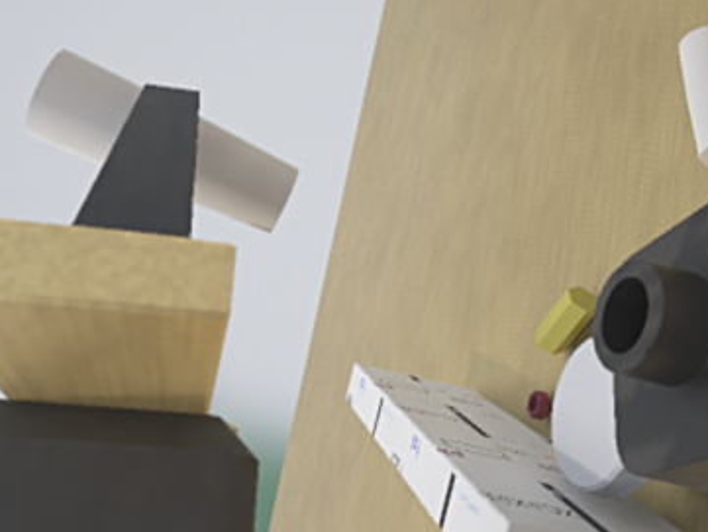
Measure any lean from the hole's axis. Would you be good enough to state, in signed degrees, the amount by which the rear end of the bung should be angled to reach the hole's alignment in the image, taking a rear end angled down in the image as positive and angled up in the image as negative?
+10.1°

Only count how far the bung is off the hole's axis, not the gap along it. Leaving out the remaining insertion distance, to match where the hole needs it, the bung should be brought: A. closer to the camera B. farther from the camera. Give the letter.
B

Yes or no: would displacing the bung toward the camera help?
No

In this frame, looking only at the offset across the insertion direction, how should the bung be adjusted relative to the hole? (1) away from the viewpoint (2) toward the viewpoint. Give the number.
1

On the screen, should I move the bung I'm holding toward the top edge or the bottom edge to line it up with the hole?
bottom
